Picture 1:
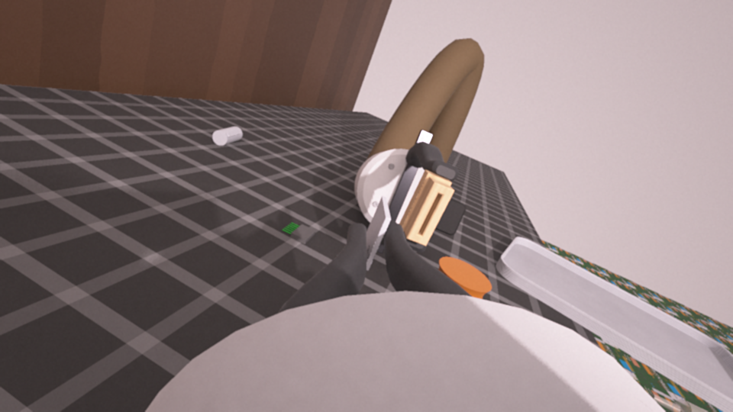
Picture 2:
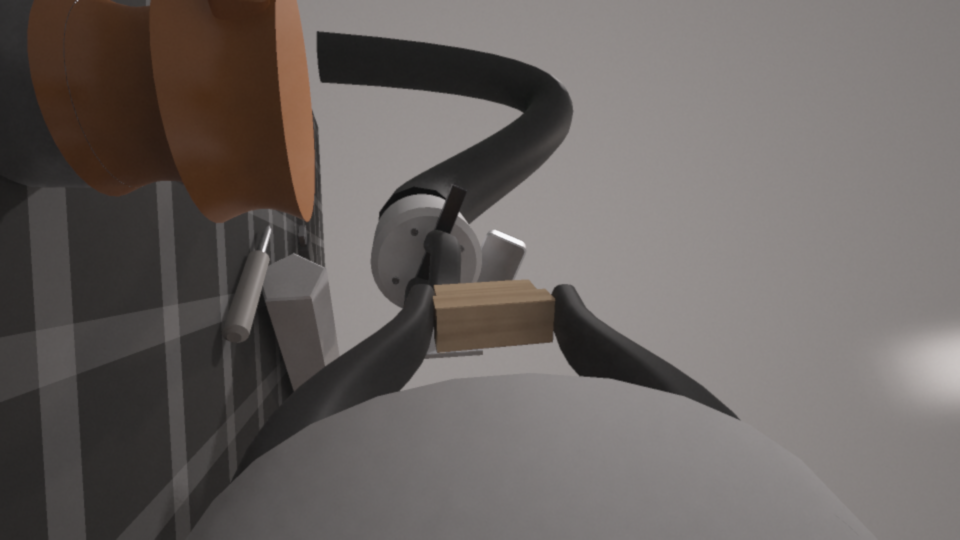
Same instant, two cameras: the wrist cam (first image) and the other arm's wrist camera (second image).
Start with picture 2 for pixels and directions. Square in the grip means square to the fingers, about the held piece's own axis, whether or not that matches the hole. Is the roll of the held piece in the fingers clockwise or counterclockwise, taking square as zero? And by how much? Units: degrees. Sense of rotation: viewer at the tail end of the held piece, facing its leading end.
21.5 degrees clockwise
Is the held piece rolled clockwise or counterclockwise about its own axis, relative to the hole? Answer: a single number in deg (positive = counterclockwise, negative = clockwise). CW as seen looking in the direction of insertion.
1.5
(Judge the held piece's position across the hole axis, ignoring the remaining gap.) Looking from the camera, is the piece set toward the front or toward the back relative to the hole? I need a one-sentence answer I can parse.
It is set toward the back.
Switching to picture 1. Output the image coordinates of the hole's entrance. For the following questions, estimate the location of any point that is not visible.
(430,215)
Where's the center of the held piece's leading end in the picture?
(374,218)
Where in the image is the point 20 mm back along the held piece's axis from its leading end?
(375,233)
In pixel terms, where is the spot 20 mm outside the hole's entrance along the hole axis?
(438,229)
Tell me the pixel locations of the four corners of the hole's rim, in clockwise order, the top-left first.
(438,193), (442,195), (422,236), (417,234)
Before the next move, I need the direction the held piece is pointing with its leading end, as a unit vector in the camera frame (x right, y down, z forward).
[0.00, -0.30, 0.96]
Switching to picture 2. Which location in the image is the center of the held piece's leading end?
(452,354)
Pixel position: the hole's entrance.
(481,297)
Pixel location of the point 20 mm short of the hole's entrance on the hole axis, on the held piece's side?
(472,278)
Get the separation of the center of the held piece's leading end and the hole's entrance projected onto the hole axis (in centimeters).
1.1
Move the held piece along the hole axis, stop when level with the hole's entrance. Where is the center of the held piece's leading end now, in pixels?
(456,369)
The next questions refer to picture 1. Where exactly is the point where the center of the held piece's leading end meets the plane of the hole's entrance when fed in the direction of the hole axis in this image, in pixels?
(374,211)
